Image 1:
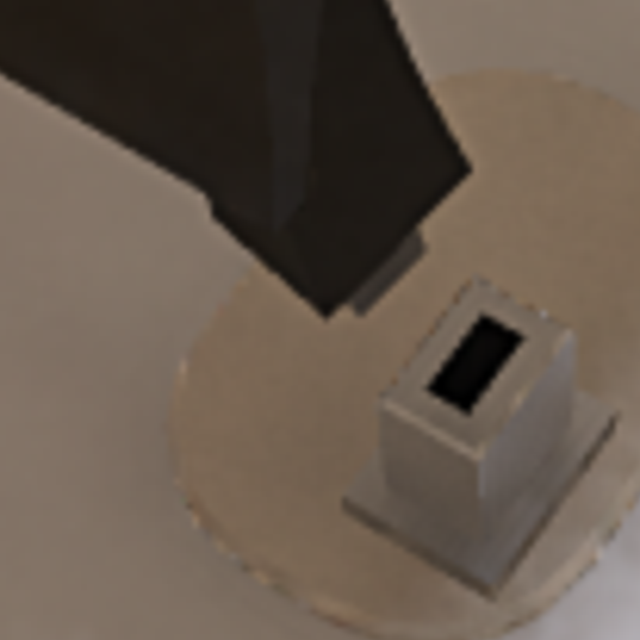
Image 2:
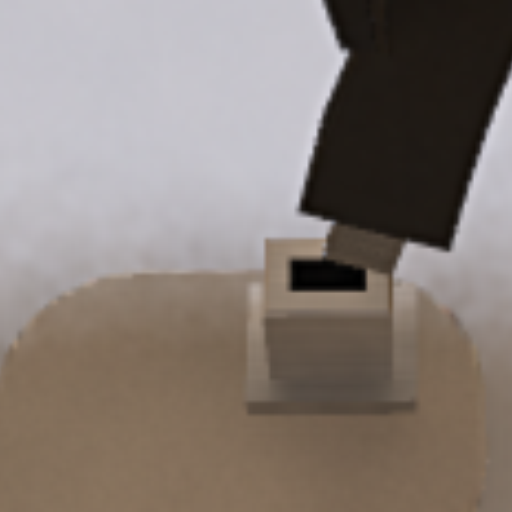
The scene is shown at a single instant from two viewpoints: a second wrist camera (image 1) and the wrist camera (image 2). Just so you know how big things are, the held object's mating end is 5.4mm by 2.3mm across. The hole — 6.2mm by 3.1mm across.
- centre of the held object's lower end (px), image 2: (360, 254)
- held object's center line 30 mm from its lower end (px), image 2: (437, 36)
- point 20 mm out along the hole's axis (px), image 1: (466, 189)
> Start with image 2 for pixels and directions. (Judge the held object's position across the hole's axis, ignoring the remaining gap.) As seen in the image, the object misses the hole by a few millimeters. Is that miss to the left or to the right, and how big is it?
To the right, 3 mm
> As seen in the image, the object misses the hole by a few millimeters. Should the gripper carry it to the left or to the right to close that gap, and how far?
To the left, 3 mm
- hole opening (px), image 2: (328, 274)
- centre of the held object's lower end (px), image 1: (379, 272)
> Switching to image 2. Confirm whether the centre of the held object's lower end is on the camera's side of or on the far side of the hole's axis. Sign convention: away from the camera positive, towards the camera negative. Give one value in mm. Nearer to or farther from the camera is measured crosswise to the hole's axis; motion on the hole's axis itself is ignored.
-4
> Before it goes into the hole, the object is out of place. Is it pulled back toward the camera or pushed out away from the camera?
Pulled back
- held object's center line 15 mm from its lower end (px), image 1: (330, 166)
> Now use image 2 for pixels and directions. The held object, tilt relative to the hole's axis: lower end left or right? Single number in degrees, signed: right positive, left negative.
-10
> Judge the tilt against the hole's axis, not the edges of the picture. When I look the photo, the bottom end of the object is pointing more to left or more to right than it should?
left
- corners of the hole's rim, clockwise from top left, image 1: (482, 311), (526, 337), (468, 415), (424, 389)
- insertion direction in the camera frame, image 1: [0.03, 0.45, 0.89]
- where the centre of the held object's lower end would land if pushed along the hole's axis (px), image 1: (389, 363)
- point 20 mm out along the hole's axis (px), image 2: (320, 142)
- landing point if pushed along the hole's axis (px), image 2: (362, 321)
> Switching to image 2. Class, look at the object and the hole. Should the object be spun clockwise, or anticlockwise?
anticlockwise
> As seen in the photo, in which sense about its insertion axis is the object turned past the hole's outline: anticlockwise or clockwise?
clockwise
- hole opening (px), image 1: (475, 363)
